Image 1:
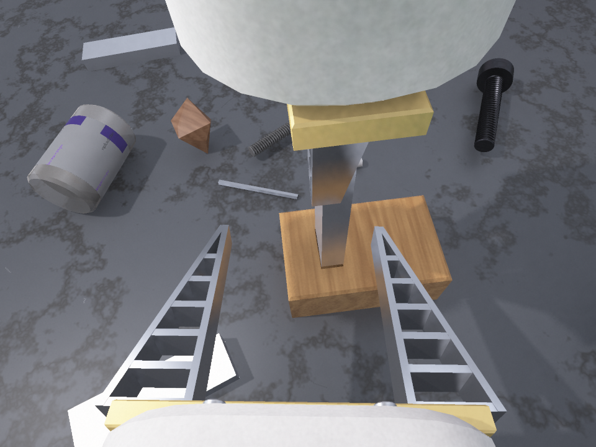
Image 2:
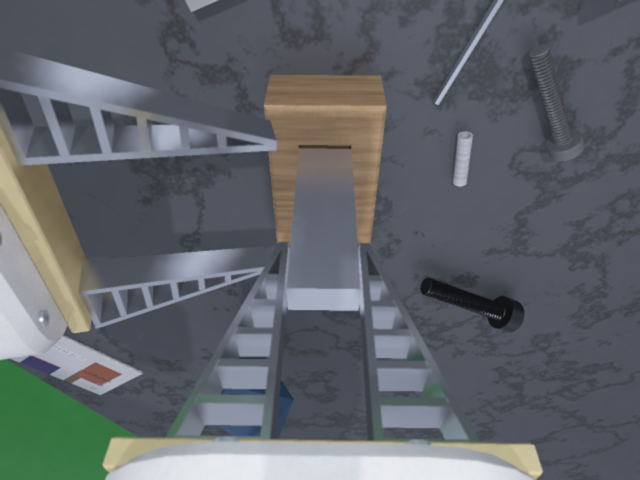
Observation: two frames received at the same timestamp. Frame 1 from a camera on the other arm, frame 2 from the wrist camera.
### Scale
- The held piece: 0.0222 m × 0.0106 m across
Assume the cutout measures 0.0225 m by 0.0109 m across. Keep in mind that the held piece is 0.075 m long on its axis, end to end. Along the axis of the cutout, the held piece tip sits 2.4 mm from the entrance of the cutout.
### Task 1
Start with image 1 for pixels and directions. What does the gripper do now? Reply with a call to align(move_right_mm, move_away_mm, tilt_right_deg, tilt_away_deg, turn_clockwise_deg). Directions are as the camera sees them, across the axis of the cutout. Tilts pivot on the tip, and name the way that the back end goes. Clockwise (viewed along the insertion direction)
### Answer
align(0.0, -0.1, 0, 0, 0)
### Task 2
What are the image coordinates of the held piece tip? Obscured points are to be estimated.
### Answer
(328, 244)
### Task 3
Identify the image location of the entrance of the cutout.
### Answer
(328, 247)
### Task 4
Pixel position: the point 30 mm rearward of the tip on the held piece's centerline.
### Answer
(330, 213)
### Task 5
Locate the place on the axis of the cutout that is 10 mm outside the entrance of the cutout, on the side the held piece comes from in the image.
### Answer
(329, 237)
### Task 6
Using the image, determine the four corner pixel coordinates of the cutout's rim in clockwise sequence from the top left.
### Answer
(314, 228), (335, 226), (343, 266), (321, 269)
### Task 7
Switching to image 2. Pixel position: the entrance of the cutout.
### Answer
(324, 156)
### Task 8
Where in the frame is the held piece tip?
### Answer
(325, 159)
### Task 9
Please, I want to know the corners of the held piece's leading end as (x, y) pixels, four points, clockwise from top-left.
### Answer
(298, 148), (351, 148), (350, 169), (299, 169)
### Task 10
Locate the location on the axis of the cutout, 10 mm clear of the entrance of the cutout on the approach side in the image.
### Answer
(324, 169)
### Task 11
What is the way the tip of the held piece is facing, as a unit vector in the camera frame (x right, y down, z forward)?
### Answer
[0.02, -0.70, 0.71]
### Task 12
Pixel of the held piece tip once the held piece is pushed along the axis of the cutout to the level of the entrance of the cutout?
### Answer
(325, 156)
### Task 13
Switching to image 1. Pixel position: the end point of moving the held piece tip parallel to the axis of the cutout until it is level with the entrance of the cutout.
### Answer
(328, 247)
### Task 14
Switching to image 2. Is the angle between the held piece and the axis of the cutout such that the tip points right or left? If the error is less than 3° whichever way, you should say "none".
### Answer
none
